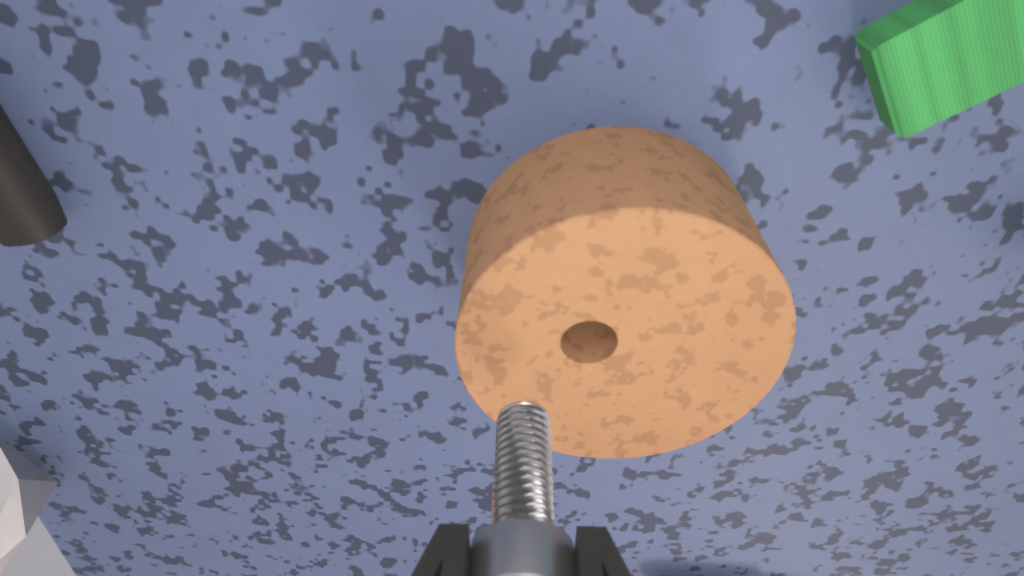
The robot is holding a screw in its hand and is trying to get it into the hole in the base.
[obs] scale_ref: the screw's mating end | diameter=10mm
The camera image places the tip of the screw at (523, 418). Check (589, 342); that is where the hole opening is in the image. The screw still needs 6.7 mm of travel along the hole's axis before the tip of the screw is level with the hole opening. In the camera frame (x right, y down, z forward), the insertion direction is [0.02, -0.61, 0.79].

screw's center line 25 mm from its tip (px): (522, 547)
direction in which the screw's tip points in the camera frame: [0.02, -0.61, 0.79]
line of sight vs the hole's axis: 43°
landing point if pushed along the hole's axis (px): (523, 391)
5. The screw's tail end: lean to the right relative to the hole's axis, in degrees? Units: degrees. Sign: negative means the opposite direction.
0
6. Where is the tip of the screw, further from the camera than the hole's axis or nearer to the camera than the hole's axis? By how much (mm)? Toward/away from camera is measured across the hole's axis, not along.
further, 12 mm
